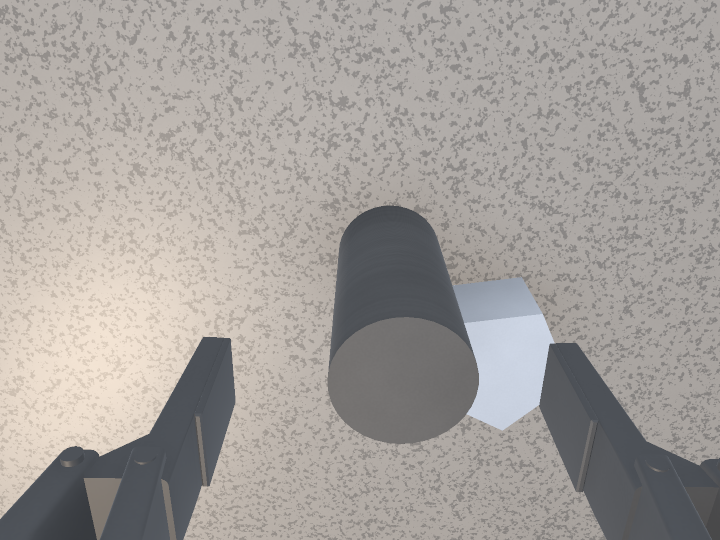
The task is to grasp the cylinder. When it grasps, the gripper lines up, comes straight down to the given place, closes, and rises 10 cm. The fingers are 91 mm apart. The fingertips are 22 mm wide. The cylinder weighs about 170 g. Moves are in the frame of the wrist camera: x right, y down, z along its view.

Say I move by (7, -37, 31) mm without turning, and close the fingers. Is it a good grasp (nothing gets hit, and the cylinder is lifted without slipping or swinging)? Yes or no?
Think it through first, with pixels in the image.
Open fingertips: (272, 247) and (537, 252)
Their height above the table: 71 mm
Way in: clear.
The fingers overlap it by 35 mm from their tips.
They meet a corner or a slope.
That's too steep for friction to hold.
Answer: No

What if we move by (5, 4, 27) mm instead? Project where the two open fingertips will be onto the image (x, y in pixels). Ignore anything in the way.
(264, 369) and (534, 373)

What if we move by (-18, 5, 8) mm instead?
(180, 381) and (477, 386)

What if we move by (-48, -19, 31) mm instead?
(112, 299) and (377, 303)

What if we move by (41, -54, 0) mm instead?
(373, 184) and (683, 189)

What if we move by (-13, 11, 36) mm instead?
(218, 385) and (476, 389)

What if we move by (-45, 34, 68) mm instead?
(156, 427) and (381, 431)

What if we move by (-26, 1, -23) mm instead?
(113, 387) and (469, 393)
